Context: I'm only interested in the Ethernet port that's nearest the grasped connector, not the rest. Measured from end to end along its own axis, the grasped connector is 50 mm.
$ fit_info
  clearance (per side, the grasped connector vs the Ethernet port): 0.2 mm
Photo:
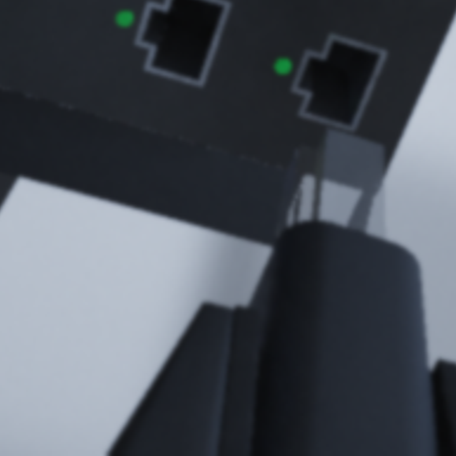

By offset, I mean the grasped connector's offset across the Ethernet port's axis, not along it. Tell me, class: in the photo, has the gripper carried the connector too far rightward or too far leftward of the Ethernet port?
It has carried it too far leftward.
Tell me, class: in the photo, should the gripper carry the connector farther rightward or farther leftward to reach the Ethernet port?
It should carry it farther rightward.
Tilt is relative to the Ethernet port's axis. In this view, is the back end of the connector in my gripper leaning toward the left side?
Yes
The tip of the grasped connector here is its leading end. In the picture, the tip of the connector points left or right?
right
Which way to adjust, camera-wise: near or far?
Near.
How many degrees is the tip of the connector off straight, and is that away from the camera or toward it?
4°, toward the camera
